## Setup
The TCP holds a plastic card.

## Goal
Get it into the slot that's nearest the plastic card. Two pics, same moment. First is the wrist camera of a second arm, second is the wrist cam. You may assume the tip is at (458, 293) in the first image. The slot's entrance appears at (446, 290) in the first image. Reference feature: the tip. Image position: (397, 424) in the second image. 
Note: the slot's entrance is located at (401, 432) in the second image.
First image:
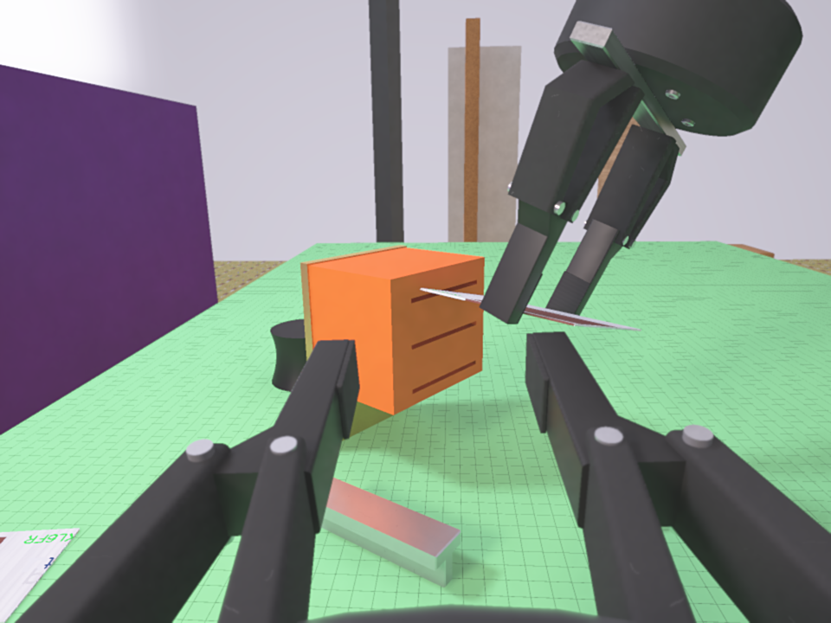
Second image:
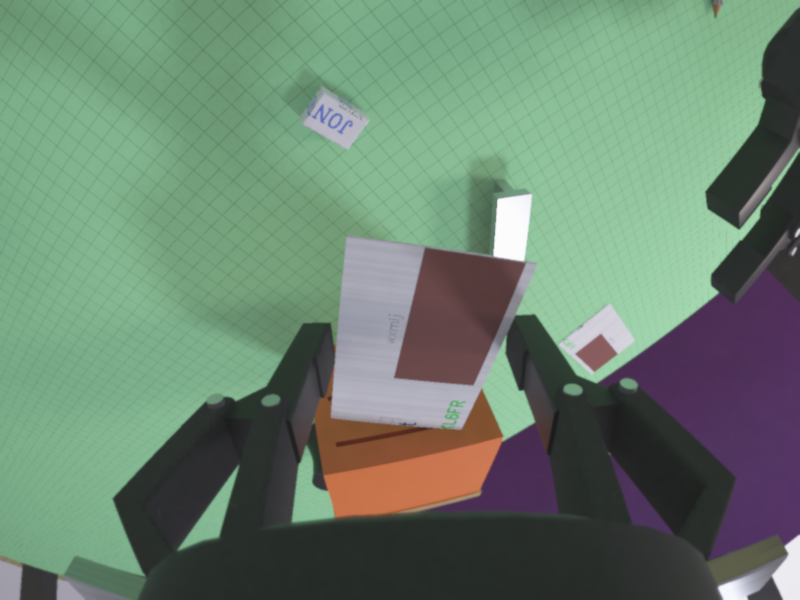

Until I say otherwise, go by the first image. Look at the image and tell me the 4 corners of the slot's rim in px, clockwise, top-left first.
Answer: (411, 298), (477, 279), (476, 283), (411, 303)

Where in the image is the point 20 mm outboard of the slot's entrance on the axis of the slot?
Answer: (478, 296)

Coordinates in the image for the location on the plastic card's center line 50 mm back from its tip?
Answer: (537, 311)

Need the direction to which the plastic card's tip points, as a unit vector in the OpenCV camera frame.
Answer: [-0.66, -0.19, 0.73]

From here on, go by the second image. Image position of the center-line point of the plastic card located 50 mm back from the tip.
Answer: (420, 340)

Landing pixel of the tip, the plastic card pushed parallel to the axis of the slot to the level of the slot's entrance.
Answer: (396, 432)

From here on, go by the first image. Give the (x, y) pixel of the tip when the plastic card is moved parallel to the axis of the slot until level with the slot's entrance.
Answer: (448, 291)

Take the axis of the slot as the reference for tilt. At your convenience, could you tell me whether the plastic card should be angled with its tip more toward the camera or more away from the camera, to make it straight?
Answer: Toward

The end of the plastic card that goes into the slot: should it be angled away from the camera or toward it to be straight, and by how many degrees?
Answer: Toward the camera, 8°

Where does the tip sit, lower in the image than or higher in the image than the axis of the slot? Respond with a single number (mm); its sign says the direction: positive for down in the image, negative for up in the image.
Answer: 0

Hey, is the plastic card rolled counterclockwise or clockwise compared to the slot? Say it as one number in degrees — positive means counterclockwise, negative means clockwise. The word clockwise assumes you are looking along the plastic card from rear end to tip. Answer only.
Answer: -14

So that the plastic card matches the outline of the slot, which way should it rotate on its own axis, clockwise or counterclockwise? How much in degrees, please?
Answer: Counterclockwise, 14°

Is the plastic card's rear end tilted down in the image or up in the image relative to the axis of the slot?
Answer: Down

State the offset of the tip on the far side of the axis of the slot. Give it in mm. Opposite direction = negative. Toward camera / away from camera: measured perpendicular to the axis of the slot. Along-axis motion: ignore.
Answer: 2

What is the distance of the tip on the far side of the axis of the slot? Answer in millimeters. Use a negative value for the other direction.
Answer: 2

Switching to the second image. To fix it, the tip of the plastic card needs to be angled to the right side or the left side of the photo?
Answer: It needs to be angled to the right side.

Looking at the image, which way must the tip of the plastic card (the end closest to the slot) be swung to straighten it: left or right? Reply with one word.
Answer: right
